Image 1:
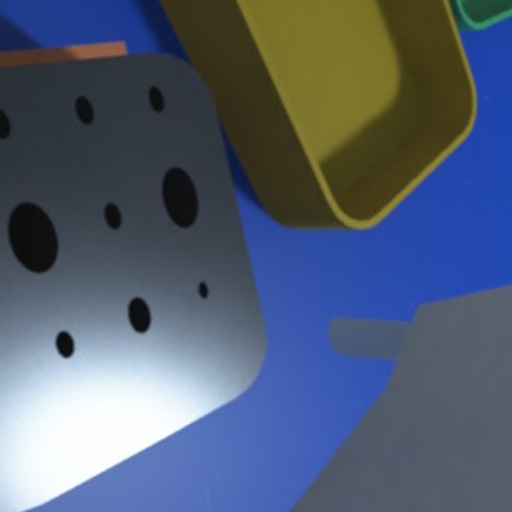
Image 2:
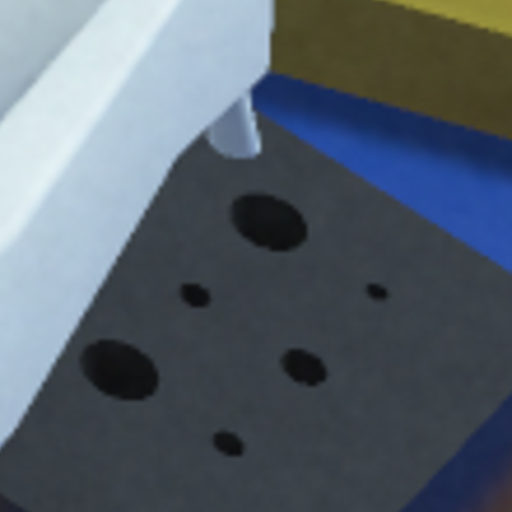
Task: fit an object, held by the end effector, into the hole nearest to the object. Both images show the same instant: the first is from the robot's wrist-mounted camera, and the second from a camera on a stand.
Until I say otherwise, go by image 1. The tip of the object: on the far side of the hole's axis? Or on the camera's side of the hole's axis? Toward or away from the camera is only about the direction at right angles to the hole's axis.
camera's side
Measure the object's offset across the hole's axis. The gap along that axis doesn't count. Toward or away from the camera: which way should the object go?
Away from the camera
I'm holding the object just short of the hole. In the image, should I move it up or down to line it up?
up
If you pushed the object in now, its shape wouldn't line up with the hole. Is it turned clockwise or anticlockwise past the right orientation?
It's turned anticlockwise past it.
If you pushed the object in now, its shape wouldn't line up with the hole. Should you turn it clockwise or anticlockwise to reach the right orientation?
Turn it clockwise.
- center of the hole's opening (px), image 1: (139, 315)
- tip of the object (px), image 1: (339, 336)
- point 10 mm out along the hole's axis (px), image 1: (173, 317)
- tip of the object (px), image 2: (234, 142)
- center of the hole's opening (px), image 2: (303, 367)
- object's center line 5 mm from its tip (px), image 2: (228, 117)
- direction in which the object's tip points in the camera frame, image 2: [0.02, 0.48, 0.88]
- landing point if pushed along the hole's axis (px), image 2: (289, 381)
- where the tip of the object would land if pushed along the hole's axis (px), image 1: (126, 320)
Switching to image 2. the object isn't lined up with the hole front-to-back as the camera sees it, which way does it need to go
back, away from the camera
